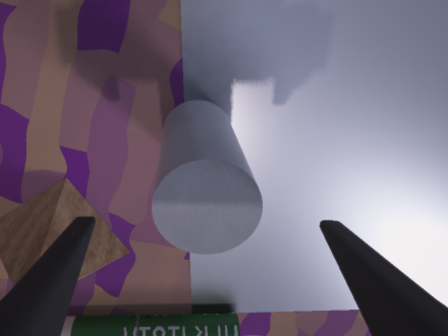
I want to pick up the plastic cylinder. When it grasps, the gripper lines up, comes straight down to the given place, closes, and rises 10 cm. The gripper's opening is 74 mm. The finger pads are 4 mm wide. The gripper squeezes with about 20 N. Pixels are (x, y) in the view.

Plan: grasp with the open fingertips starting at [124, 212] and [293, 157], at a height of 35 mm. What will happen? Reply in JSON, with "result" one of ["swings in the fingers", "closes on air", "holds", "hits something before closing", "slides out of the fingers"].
{"result": "holds"}
